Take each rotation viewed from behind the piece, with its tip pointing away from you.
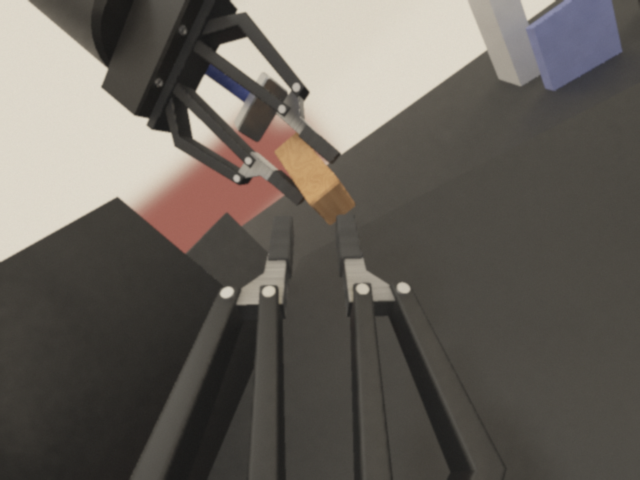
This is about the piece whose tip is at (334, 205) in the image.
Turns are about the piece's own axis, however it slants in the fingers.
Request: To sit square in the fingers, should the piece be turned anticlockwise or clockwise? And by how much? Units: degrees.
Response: 15° clockwise

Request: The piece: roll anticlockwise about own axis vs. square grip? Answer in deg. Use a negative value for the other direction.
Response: 15
